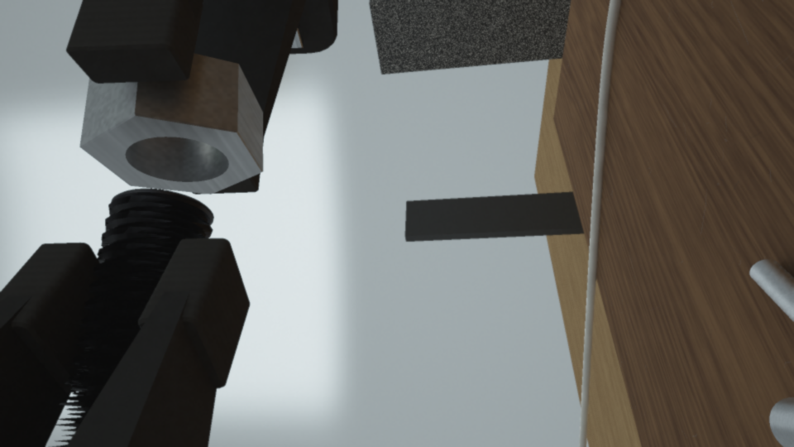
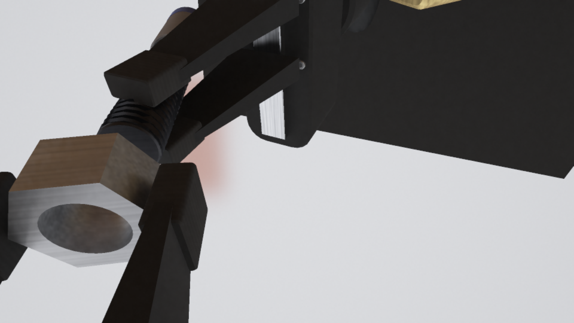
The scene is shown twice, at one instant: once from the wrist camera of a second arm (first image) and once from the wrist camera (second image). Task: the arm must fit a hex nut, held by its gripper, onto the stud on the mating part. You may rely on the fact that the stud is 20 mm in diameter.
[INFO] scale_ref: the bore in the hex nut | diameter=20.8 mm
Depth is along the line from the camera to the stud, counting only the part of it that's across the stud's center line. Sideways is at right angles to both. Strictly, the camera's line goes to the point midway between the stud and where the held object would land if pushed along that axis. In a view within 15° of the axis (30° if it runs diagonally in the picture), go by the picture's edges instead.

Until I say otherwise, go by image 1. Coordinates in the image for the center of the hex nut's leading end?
(179, 161)
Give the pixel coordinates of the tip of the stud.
(164, 209)
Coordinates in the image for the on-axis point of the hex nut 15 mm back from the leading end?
(182, 103)
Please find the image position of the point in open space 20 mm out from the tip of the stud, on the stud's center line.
(180, 128)
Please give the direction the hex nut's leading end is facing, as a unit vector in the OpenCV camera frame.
[0.10, 0.93, -0.34]
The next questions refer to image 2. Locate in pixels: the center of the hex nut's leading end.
(105, 179)
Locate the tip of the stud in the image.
(128, 149)
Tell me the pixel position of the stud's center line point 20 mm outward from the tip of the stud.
(104, 196)
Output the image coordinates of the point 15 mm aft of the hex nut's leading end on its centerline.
(89, 223)
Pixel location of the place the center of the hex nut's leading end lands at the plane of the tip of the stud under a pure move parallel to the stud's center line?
(120, 150)
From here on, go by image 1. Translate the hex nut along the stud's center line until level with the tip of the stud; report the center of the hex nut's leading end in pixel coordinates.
(169, 214)
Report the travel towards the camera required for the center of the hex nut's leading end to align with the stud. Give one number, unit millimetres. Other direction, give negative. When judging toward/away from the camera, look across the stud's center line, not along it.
2
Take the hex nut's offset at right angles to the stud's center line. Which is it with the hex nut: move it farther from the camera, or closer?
Move it closer to the camera, 2 mm.
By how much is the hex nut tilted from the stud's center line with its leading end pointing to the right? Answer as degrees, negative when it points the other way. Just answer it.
6
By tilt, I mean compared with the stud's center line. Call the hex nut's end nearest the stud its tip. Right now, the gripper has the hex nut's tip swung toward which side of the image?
Right
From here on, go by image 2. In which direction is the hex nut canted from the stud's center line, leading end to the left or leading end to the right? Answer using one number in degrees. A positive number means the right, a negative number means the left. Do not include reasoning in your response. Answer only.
-6
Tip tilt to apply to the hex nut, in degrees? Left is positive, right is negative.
-6°
